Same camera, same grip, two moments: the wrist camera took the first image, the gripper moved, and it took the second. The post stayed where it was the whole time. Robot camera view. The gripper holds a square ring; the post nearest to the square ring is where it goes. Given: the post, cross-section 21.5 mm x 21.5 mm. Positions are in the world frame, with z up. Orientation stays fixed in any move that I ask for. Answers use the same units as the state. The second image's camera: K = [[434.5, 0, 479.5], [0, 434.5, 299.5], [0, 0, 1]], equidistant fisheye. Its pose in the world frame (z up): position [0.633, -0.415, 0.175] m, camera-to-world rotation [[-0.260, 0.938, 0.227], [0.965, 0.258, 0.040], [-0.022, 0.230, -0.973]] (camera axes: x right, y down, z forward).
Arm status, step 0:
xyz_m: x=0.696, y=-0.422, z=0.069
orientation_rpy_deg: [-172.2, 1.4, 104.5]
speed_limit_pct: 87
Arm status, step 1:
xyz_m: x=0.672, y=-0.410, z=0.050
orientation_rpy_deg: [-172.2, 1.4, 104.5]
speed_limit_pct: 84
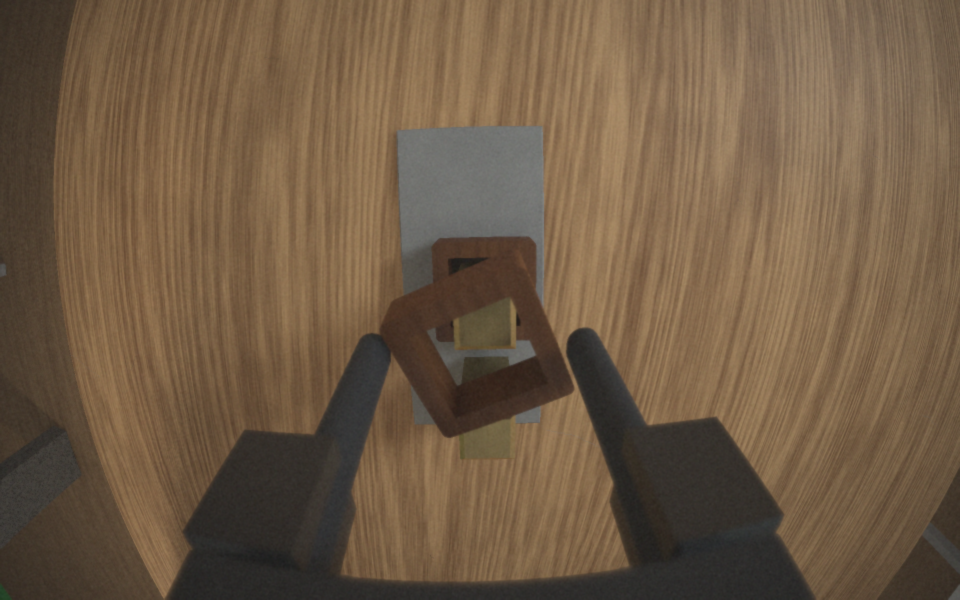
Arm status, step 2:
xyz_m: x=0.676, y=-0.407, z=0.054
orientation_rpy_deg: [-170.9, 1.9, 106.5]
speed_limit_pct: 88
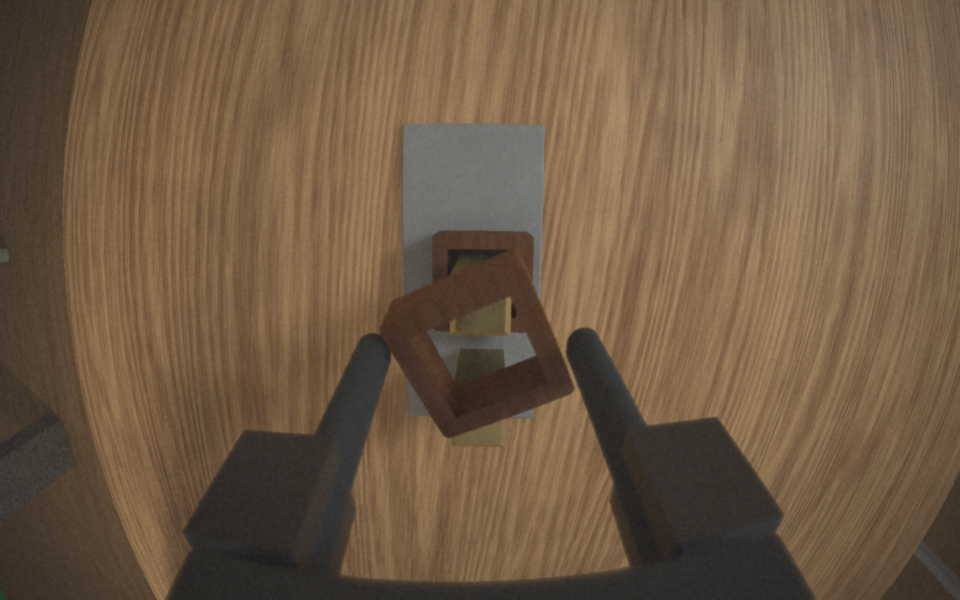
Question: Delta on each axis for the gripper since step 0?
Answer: x=-0.020, y=0.015, z=-0.015
